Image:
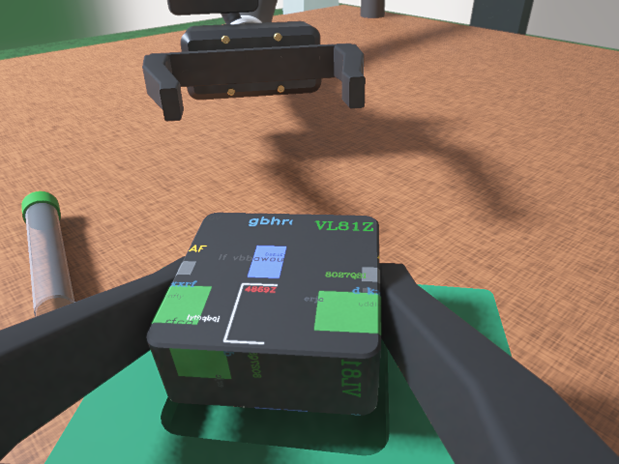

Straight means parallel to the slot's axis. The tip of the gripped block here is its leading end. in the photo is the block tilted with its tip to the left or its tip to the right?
right
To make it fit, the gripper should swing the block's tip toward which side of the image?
Left
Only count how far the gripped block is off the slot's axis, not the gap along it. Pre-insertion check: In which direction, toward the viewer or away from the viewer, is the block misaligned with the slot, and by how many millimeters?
Away from the viewer, 3.1 mm
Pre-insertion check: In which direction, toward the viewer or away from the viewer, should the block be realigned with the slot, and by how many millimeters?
Toward the viewer, 3.1 mm
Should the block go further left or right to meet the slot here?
right
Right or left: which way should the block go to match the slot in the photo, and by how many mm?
Right, 0.7 mm
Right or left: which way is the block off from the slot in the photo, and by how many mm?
Left, 0.7 mm
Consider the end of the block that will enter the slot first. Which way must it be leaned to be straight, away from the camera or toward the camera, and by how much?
Toward the camera, 2°
